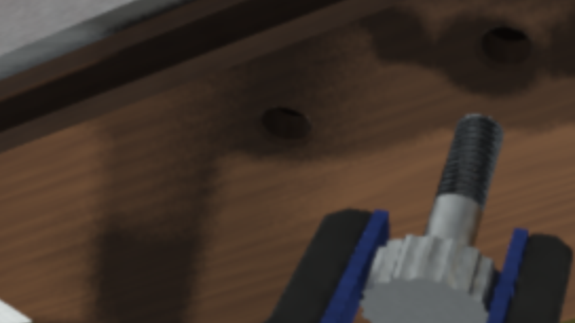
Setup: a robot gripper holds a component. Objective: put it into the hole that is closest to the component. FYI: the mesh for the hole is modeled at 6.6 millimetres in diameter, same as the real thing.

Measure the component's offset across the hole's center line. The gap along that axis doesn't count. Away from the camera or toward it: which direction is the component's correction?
Toward the camera.
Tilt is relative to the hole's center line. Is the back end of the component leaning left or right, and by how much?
Left, 4°
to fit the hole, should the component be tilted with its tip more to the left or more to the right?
left
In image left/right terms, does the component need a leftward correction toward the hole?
No
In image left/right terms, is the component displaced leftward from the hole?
Yes
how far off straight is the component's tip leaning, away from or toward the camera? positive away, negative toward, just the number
-2°
